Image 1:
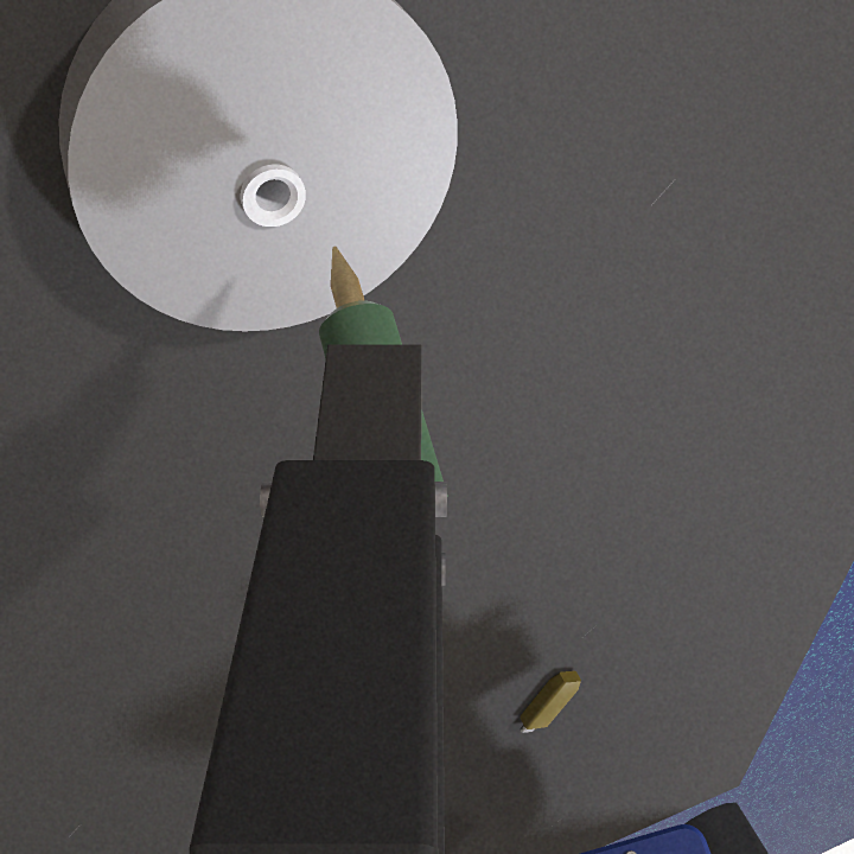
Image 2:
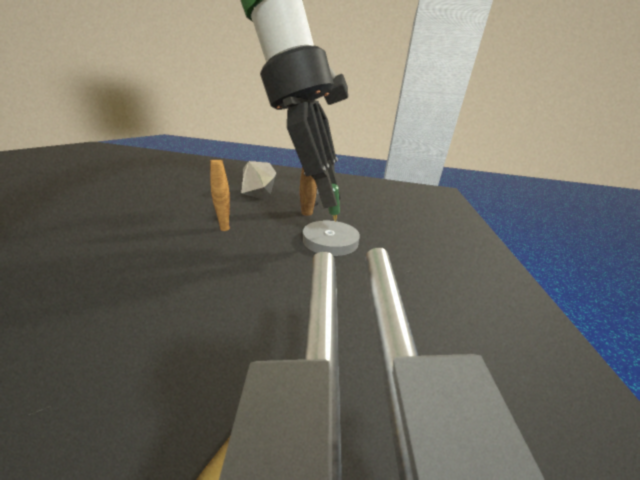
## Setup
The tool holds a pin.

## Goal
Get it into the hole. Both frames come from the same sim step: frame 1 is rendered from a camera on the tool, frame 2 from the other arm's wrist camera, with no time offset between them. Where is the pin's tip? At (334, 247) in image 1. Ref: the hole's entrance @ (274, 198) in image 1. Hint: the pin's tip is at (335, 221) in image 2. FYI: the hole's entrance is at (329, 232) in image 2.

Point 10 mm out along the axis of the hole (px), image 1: (288, 224)
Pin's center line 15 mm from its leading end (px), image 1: (352, 312)
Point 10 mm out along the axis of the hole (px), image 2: (330, 225)
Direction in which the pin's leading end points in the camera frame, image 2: [0.11, 0.69, 0.71]
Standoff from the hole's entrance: 17.8 mm
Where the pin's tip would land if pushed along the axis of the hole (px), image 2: (334, 233)
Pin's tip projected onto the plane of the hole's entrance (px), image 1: (308, 200)
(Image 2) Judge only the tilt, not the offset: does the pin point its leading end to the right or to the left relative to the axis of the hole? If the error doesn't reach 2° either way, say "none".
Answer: Right
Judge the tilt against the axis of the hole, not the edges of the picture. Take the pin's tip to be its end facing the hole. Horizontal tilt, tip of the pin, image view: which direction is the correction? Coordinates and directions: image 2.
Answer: Left
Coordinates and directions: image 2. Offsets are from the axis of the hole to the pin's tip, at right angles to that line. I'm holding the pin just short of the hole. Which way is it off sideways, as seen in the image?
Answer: Right.
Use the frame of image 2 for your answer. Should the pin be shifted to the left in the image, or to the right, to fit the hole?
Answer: It should be shifted to the left.
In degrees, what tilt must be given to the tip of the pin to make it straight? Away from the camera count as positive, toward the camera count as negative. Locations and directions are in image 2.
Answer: -19°
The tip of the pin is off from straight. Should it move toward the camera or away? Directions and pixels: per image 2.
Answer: toward
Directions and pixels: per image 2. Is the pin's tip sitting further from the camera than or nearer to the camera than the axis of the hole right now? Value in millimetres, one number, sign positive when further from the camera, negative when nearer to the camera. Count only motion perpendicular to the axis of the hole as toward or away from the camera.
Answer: -3.3
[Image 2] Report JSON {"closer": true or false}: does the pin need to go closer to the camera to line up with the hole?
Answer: {"closer": false}
